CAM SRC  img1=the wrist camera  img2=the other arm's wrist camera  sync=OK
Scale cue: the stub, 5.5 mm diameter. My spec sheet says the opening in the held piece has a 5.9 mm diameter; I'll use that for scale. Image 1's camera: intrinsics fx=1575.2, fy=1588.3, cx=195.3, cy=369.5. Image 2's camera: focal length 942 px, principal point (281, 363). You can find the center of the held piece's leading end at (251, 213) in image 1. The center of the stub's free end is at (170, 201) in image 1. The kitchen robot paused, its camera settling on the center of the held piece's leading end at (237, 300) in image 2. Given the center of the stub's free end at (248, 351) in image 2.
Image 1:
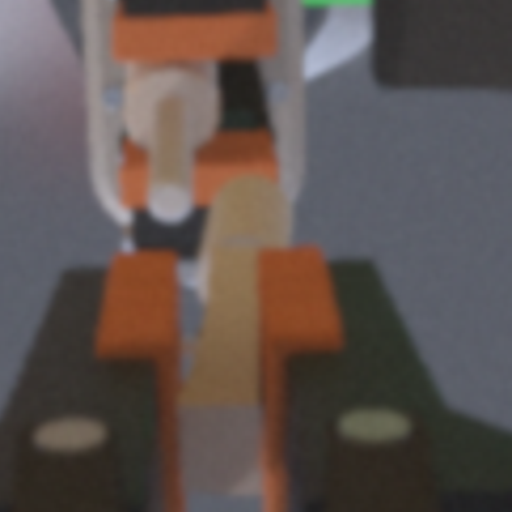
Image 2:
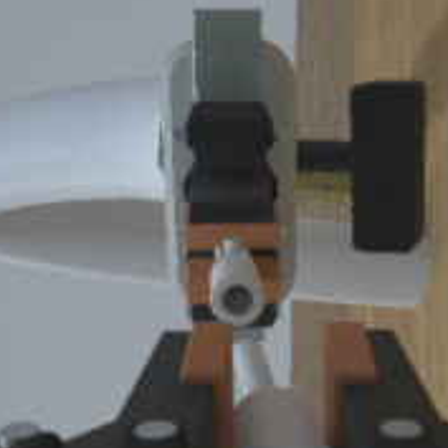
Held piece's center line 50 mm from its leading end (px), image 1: (228, 377)

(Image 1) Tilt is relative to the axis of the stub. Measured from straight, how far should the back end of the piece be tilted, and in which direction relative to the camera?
4°, away from the camera

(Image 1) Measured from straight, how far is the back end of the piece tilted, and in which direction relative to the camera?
4°, toward the camera
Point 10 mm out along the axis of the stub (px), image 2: (242, 334)

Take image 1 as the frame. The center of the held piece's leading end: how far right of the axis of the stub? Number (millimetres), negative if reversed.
+10

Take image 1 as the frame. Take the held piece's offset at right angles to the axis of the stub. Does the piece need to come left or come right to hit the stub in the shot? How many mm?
Left, 10 mm

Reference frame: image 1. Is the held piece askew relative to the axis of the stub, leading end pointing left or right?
Right

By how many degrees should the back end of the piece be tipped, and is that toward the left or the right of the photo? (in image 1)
5°, toward the right.
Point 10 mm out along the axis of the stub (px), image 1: (170, 232)
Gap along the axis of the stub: 1 mm

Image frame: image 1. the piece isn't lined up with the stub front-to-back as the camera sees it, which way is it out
back, away from the camera
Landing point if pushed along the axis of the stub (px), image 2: (237, 301)
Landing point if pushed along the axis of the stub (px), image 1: (251, 211)
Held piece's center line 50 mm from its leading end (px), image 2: (232, 257)

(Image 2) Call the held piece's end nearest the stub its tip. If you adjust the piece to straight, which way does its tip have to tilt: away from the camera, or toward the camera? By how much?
Away from the camera, 6 degrees

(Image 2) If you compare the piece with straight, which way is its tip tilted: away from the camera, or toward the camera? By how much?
Toward the camera, 6 degrees
